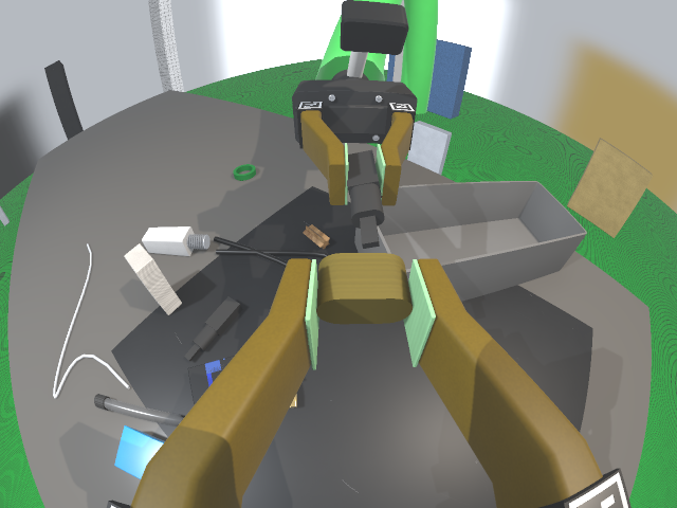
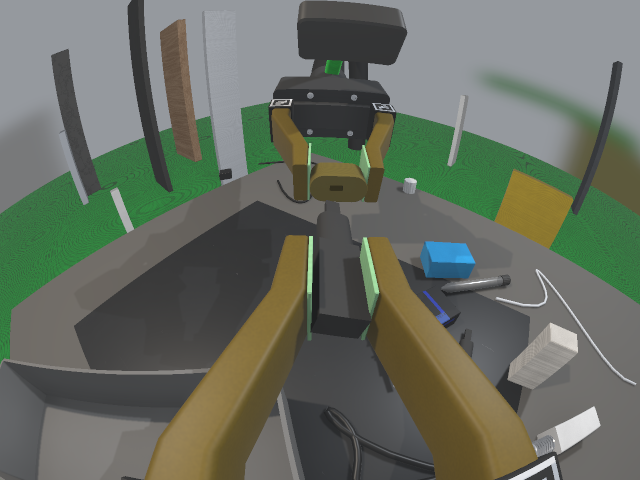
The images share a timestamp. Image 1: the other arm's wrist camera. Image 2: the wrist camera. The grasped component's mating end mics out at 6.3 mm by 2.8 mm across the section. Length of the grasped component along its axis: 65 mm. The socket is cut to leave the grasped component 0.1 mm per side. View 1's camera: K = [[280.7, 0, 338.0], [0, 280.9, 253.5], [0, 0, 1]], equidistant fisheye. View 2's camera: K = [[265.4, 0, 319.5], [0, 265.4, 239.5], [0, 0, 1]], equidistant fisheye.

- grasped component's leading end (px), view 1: [370, 245]
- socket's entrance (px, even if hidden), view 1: [365, 266]
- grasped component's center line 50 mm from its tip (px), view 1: [362, 174]
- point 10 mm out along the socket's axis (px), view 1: [364, 244]
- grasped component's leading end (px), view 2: [331, 203]
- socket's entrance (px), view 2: [336, 188]
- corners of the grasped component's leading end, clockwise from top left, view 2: [326, 199], [339, 203], [337, 207], [324, 204]
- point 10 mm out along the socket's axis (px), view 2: [337, 198]
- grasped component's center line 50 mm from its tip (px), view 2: [337, 285]
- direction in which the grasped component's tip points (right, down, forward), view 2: [0.00, -0.62, 0.79]
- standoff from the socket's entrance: 11.9 mm
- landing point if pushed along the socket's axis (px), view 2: [330, 191]
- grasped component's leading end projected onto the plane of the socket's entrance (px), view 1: [373, 270]
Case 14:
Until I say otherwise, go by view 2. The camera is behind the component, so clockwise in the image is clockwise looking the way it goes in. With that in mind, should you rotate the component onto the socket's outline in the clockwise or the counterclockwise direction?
Rotate it in the counterclockwise direction.
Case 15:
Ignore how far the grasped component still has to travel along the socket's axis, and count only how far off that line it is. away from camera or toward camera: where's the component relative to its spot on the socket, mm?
away from camera, 1.6 mm
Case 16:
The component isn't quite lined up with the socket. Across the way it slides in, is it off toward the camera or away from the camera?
away
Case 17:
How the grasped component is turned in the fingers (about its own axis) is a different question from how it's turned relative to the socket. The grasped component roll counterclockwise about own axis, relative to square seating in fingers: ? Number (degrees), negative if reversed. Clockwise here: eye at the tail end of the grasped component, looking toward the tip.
-14
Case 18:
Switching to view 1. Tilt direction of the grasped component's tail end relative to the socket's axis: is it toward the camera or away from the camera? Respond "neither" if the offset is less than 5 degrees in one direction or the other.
neither
